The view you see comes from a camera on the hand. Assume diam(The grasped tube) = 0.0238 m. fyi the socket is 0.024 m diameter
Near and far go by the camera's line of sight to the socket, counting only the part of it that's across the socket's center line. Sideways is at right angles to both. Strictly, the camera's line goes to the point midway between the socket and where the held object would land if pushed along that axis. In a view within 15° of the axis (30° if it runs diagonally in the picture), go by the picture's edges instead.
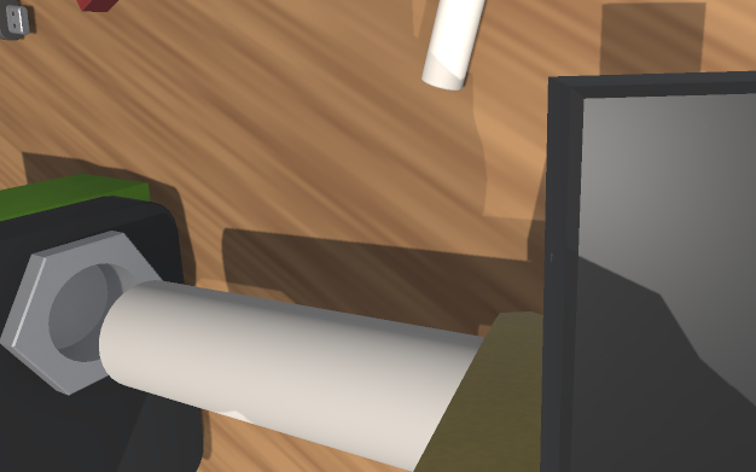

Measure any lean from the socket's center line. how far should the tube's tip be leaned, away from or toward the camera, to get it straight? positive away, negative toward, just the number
-2°

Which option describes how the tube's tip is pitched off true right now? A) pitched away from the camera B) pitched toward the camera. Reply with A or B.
A

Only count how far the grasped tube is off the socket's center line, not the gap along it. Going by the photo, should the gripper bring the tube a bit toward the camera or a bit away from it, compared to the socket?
A bit away from the camera, 2 mm.

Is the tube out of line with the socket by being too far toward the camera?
Yes

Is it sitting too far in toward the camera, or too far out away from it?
Too far in toward the camera

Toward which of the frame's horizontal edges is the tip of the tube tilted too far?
Toward the bottom edge

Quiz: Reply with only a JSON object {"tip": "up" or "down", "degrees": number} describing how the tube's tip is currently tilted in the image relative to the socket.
{"tip": "down", "degrees": 2}

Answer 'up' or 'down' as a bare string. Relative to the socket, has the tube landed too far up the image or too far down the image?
down

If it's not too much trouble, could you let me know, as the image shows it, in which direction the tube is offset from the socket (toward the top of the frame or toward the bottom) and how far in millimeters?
Toward the bottom of the frame, 1 mm

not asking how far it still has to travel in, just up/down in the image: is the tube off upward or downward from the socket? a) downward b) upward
a
